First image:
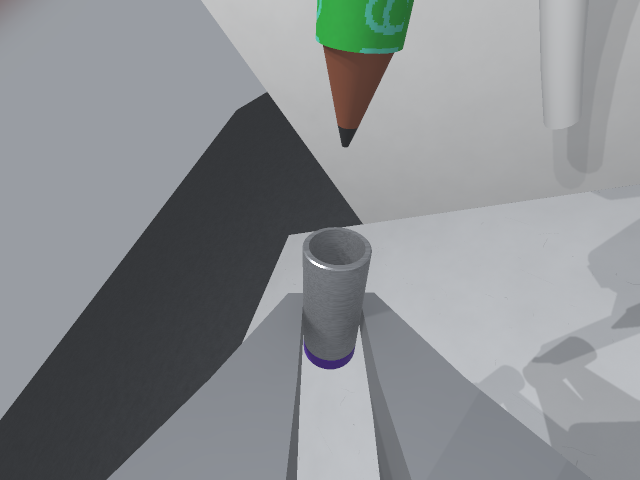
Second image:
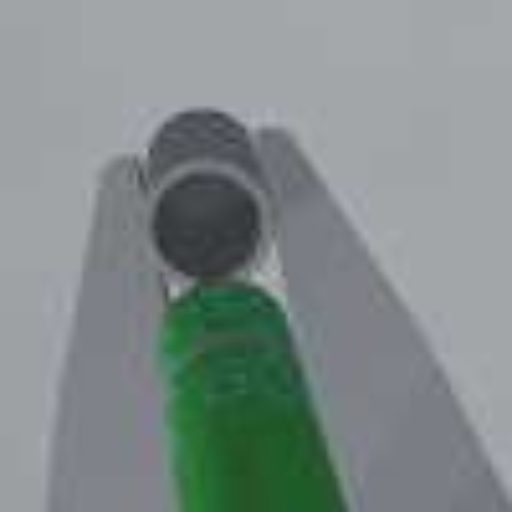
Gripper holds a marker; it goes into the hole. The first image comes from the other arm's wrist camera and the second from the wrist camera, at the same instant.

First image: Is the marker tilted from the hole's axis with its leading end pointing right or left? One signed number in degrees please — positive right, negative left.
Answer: -3
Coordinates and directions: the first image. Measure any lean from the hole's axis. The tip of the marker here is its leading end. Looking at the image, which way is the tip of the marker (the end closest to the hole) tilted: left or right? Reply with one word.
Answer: left
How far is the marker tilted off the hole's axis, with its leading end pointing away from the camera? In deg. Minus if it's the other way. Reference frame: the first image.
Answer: 8
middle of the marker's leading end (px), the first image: [345, 145]
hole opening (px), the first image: [337, 246]
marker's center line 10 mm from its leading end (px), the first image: [352, 95]
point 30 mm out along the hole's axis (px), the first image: [346, 129]
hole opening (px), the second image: [206, 226]
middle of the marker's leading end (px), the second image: [210, 276]
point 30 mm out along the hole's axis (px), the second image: [210, 282]
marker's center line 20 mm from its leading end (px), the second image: [225, 346]
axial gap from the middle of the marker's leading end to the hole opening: 27 mm
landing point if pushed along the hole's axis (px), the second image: [206, 226]
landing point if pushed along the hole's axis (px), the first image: [337, 246]
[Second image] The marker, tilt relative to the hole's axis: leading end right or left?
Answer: left
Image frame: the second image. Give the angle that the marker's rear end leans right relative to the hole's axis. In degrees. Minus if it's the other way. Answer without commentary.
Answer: 4
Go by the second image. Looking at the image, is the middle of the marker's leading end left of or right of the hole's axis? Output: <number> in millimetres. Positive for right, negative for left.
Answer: 0
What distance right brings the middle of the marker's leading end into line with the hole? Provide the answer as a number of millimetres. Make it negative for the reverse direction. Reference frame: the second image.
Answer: 0
